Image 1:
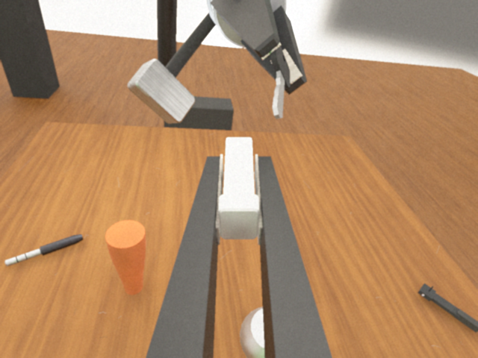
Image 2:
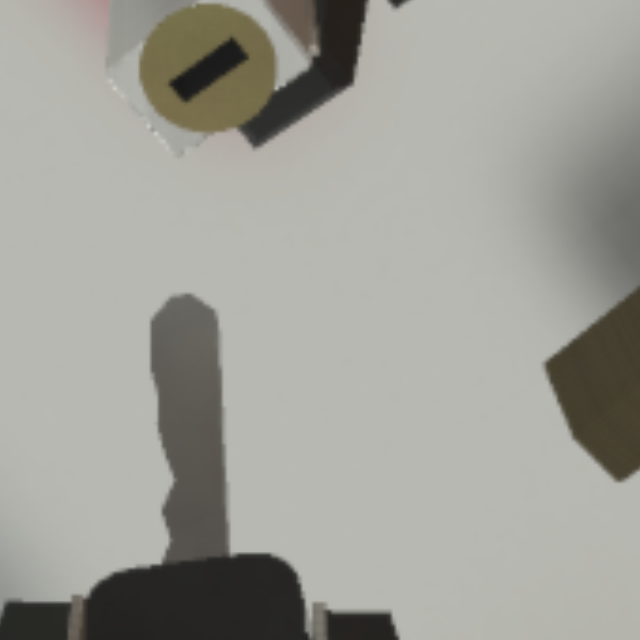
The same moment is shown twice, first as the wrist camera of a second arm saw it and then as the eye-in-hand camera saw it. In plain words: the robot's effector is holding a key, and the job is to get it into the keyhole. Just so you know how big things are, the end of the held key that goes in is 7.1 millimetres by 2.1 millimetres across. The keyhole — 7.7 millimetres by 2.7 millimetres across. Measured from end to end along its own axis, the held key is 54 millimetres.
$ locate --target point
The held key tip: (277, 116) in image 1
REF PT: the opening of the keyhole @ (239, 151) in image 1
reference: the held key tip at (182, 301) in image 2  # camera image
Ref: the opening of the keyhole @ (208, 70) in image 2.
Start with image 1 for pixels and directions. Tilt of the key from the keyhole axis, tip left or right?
Left

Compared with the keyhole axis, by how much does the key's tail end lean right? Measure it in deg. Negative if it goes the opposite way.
8

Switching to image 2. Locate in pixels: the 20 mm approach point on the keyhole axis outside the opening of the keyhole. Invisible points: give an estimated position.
(210, 194)

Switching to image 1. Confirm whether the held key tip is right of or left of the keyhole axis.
Right

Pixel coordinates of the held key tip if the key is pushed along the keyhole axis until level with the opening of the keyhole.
(278, 122)

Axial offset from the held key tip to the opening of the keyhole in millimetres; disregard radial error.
4.6 mm

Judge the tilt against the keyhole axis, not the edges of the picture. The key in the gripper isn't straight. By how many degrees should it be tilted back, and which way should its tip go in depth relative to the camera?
3°, tip toward the camera

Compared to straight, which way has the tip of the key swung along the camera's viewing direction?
Away from the camera

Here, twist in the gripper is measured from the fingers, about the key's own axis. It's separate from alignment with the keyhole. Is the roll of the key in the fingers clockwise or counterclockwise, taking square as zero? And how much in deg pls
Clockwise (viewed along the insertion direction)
Counterclockwise, 12 degrees

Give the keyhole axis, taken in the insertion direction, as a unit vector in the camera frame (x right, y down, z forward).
[0.00, 0.72, -0.69]

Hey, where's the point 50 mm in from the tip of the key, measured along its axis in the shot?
(281, 60)

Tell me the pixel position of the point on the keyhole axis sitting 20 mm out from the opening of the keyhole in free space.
(239, 125)

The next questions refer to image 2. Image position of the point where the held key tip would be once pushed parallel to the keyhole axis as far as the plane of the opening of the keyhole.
(183, 274)

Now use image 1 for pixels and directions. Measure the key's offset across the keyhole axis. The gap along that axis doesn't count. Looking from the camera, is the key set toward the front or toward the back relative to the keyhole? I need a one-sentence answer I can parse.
It is set toward the front.

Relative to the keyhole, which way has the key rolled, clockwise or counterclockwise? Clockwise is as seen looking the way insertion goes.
Clockwise

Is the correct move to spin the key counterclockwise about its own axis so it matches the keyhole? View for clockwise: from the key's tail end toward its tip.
Yes

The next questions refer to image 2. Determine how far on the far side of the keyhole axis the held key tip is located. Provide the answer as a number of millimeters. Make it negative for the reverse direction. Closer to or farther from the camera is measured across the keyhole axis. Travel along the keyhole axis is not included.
23.3
